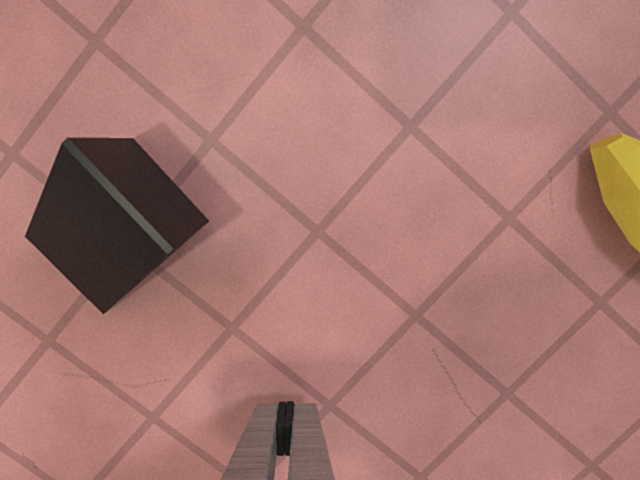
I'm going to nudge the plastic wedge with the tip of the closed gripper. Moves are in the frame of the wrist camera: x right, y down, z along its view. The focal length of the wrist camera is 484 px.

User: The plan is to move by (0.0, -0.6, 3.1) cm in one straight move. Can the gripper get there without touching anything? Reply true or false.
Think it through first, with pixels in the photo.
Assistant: Path of the gripper's tip: (286, 415) to (291, 370)
Height above the table: 1.2 cm to -2.0 cm
After 1.3 cm, a finger hits the table at (294, 382).
Answer: false

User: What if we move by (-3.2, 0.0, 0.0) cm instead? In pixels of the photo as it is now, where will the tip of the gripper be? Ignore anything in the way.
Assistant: (191, 415)

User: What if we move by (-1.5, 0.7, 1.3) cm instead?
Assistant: (245, 421)
